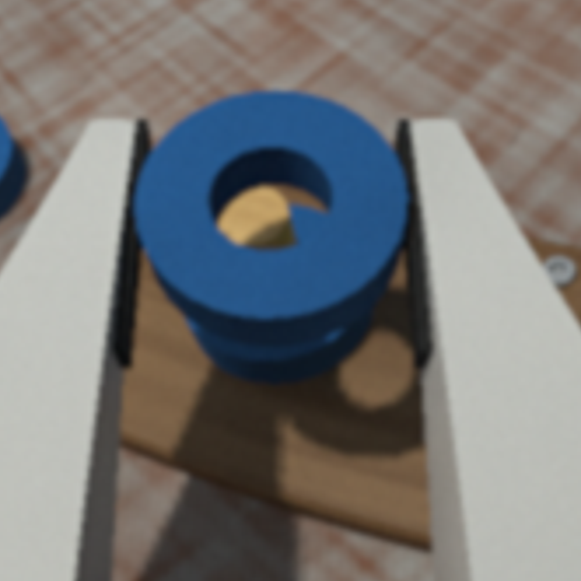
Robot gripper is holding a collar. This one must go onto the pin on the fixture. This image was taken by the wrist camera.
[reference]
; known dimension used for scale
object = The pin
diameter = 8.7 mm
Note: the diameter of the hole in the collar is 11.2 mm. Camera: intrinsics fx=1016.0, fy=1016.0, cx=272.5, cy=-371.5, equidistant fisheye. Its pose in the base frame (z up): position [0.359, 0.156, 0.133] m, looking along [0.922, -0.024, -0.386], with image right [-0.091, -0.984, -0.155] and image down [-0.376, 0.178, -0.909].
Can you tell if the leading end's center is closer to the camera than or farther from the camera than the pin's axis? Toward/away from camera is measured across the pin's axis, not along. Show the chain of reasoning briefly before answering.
Leading end at (274, 233), pin at (251, 215)
Gap along the axis ≈ 16.3 mm
Pushed straight on, it lands at (298, 309)
Its miss has a component of 104.2 px closer to the camera
Scale that way ≈ 7.15 px/mm
Offset = 104.2 / 7.15 = 14.6 mm
=> Closer
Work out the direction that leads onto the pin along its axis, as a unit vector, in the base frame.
[0.00, 0.00, -1.00]
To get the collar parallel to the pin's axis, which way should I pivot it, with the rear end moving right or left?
Left
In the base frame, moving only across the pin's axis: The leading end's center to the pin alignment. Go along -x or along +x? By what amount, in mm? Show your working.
Move right ≈ -1.8 mm, along [0.16, -0.99, 0.00]
Move farther from the camera ≈ 14.6 mm, along [0.99, 0.16, 0.00]
x: -1.8 × 0.16 + 14.6 × 0.99 = 14.2 mm
=> +x, 14.2 mm
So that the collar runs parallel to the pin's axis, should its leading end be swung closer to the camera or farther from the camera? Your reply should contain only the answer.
Closer
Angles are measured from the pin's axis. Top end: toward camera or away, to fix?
away
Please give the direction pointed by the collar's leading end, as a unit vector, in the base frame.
[0.12, 0.09, -0.99]
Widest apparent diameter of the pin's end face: 75 px
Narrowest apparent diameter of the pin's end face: 58 px
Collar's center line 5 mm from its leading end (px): (271, 211)
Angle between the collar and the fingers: 89°
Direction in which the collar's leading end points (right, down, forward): [0.06, 0.87, 0.49]
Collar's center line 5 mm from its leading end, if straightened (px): (266, 206)
